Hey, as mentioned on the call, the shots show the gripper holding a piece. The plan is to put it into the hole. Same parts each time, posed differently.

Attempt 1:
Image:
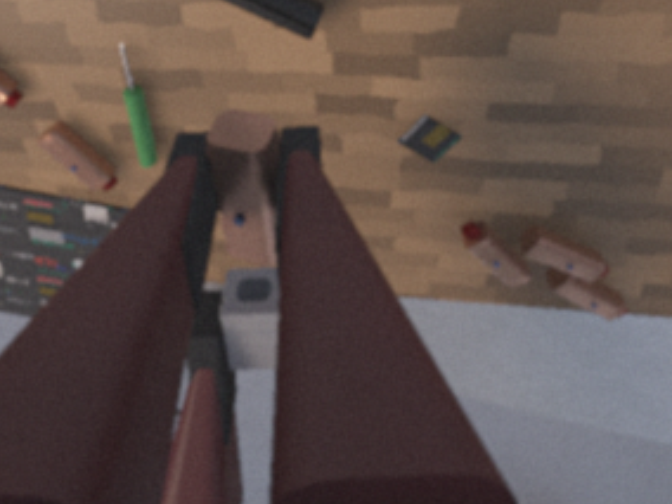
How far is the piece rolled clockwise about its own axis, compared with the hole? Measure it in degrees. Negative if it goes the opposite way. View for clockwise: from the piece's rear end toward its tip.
18

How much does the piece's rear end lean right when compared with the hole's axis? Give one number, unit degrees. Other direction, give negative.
-1

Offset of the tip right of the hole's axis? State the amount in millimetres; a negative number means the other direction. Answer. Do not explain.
2.9

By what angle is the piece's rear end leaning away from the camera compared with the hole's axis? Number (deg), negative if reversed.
-7

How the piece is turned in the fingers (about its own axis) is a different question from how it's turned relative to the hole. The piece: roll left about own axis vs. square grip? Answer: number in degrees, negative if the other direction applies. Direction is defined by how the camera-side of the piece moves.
18

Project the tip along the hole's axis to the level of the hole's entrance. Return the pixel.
x=264, y=294

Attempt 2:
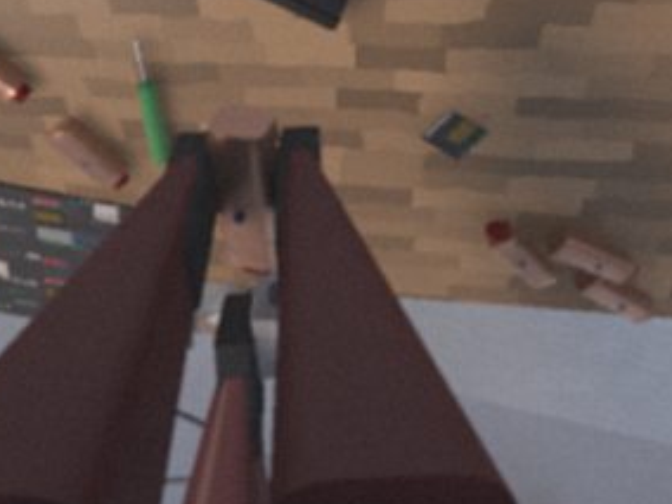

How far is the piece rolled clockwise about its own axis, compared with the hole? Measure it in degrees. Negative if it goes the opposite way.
17

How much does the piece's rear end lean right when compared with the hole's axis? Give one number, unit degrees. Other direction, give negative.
0

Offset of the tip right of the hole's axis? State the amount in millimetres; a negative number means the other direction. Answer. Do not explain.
-6.2

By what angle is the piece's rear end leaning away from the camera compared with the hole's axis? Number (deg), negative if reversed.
0

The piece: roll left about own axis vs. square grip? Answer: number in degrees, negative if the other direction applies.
17

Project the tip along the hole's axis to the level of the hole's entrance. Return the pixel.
x=262, y=287

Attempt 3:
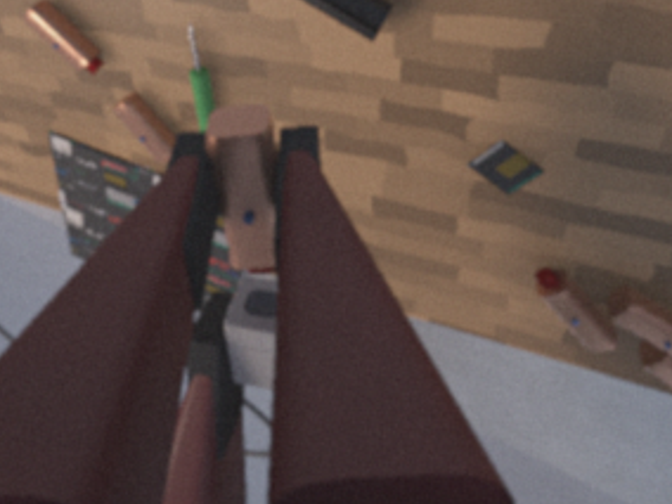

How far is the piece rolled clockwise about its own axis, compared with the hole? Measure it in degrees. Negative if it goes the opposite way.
-13

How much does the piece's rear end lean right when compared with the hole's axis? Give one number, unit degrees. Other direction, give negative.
-2

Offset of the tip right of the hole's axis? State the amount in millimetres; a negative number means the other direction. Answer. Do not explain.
1.3

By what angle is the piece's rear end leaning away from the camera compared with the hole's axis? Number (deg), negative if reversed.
1

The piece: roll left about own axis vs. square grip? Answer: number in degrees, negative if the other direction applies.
0

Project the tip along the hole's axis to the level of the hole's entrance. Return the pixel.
x=266, y=291

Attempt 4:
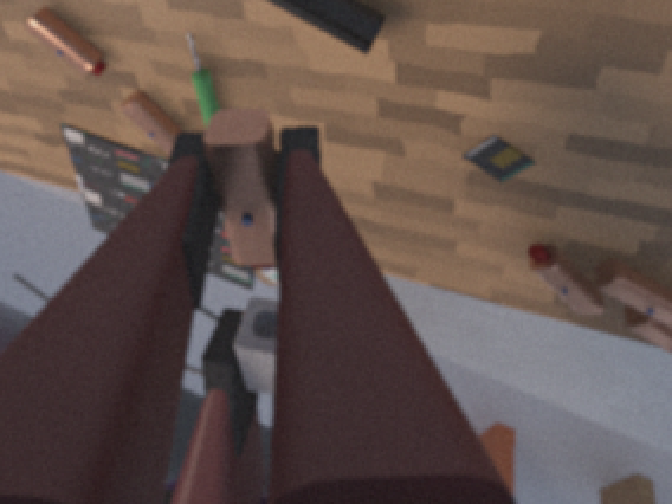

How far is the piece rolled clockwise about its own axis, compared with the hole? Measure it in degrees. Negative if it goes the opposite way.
-8

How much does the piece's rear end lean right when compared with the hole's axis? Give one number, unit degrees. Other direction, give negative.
0

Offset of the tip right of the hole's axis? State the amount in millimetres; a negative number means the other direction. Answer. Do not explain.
2.8

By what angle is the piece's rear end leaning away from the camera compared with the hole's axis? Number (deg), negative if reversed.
2

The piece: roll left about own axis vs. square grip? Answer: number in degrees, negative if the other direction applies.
5

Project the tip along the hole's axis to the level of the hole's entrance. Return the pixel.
x=277, y=314

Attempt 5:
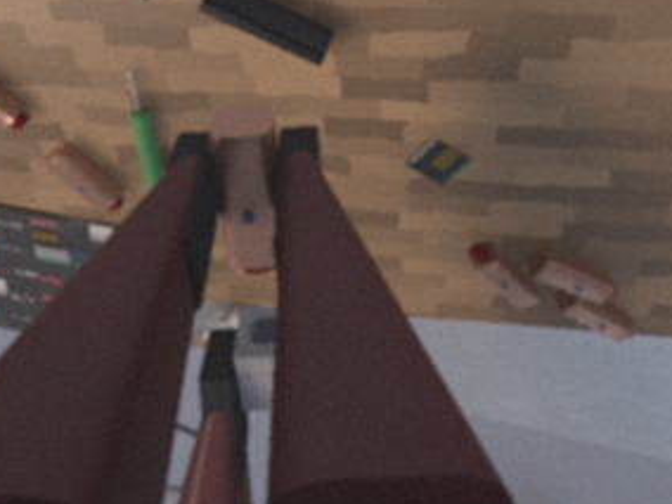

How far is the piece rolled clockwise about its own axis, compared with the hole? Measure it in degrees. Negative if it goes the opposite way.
0

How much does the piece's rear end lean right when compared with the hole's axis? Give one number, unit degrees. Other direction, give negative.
0

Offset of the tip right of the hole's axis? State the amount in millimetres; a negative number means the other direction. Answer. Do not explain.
0.0

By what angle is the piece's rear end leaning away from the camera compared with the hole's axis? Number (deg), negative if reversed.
0

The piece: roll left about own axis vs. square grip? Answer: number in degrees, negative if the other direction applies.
0

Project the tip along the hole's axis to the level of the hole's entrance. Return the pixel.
x=267, y=330
